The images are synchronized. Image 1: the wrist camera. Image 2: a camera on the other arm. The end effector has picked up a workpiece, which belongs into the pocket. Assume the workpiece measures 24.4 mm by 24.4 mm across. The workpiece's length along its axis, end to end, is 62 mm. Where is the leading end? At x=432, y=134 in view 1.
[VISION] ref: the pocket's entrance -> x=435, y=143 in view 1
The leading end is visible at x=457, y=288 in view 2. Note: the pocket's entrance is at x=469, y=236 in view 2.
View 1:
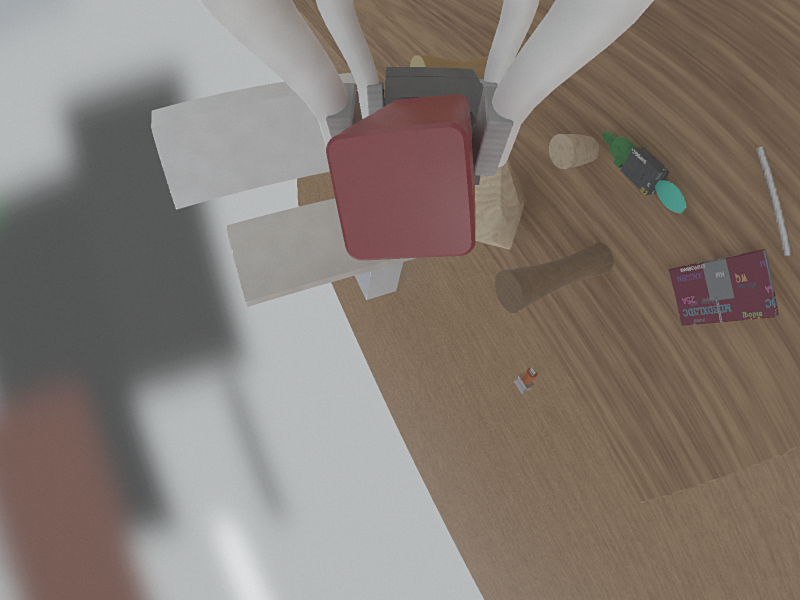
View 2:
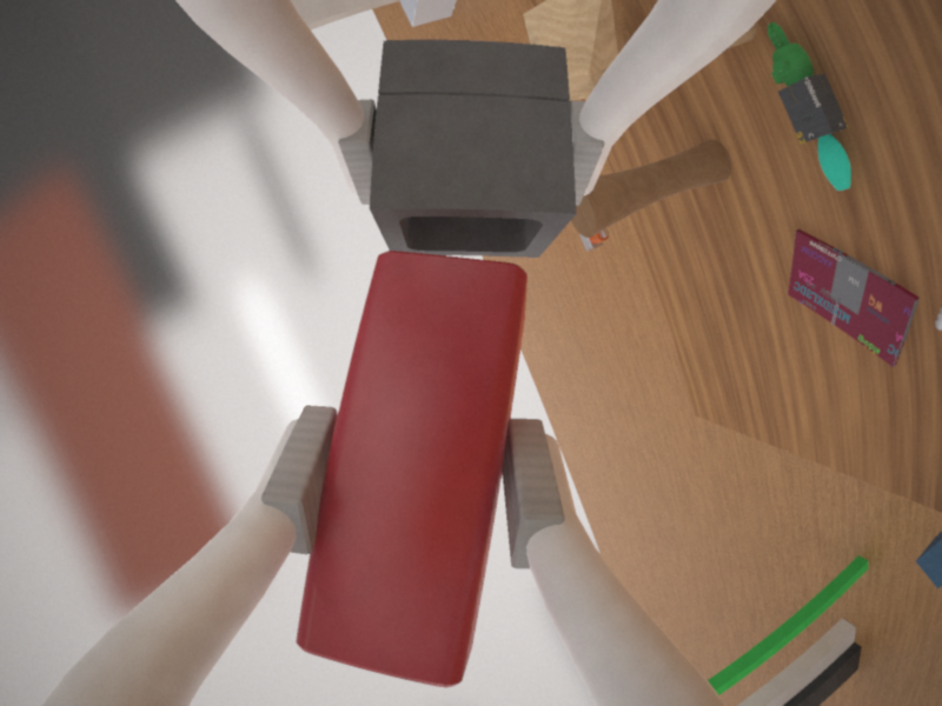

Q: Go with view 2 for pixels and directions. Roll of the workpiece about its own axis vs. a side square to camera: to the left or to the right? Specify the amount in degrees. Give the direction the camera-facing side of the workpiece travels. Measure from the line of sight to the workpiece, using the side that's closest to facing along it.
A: 11 deg left

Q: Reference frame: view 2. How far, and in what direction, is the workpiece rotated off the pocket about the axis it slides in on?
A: 9 degrees counterclockwise

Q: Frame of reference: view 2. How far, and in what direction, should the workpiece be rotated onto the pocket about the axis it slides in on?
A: 9 degrees clockwise

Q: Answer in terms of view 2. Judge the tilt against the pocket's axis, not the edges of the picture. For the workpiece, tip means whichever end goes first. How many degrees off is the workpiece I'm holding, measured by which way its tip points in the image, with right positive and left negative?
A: 9°

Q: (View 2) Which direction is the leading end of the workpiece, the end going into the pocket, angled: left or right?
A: right

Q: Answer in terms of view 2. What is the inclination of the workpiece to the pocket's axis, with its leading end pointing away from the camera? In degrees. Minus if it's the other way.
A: 16

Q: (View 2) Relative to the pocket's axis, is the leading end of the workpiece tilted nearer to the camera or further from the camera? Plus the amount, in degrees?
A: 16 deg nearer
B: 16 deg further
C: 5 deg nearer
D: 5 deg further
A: B

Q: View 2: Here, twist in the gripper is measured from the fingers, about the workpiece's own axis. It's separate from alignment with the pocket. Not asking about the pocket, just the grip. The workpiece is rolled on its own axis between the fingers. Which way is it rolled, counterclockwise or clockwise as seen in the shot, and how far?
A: Counterclockwise, 8°

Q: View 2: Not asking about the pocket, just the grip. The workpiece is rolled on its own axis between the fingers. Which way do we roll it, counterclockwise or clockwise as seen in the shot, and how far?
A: Clockwise, 8°

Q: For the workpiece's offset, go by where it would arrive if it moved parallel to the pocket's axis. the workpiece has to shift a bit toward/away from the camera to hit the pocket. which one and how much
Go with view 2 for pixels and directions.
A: away, 9.2 mm

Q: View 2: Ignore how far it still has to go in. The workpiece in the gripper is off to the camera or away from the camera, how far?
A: To the camera, 9.2 mm.

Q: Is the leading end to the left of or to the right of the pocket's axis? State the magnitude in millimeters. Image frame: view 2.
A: 2.0 mm left
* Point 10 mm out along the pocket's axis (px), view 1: x=438, y=157
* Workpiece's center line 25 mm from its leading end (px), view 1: x=423, y=151
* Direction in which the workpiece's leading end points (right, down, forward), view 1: [0.16, -0.54, 0.83]
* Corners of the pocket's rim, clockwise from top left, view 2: x=397, y=216, x=546, y=219, x=523, y=253, x=408, y=250
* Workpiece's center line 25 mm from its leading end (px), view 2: x=430, y=428
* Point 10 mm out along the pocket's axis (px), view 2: x=468, y=286
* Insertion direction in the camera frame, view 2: [0.01, -1.00, 0.03]
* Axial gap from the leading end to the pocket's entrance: 12.0 mm
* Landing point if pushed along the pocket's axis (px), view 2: x=458, y=223
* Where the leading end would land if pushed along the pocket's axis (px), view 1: x=429, y=119

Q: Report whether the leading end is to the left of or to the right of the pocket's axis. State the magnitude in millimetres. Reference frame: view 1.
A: 0.5 mm left
